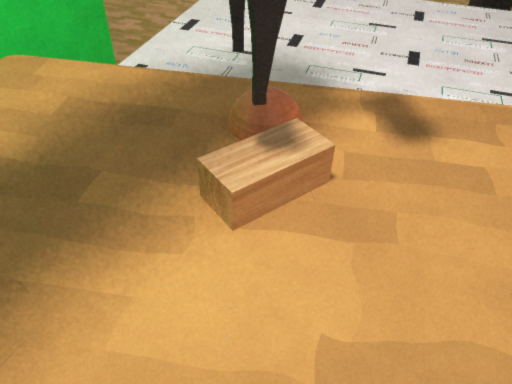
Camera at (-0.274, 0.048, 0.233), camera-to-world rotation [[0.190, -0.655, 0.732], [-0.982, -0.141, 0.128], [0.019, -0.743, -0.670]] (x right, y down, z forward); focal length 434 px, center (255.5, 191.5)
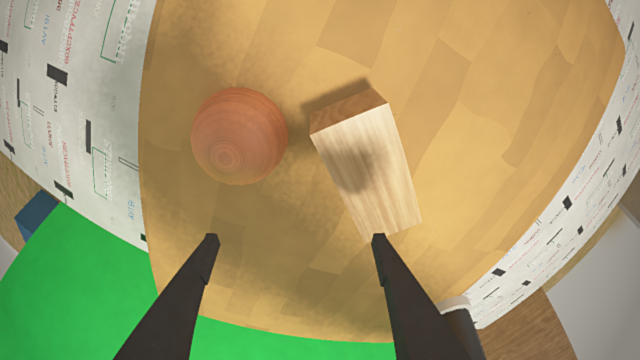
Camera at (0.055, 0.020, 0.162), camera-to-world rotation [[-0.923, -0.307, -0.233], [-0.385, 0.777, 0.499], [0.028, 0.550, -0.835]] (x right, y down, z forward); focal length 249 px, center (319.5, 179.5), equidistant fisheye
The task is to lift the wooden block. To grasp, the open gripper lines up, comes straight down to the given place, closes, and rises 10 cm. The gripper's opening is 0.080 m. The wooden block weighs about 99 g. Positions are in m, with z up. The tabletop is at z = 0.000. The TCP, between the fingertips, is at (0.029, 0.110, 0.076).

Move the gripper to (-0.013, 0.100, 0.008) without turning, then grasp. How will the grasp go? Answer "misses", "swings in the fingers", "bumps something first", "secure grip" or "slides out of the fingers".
secure grip
